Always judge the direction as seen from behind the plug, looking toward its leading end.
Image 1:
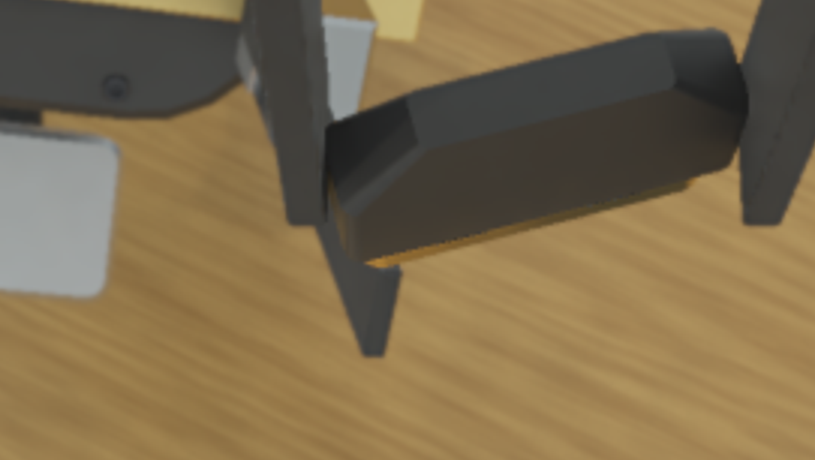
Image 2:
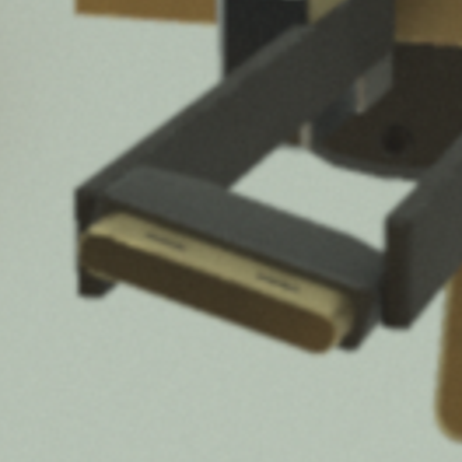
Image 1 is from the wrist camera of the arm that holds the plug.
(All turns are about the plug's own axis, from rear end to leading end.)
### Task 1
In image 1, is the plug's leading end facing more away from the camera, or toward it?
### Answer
away

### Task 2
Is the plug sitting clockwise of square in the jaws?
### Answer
no
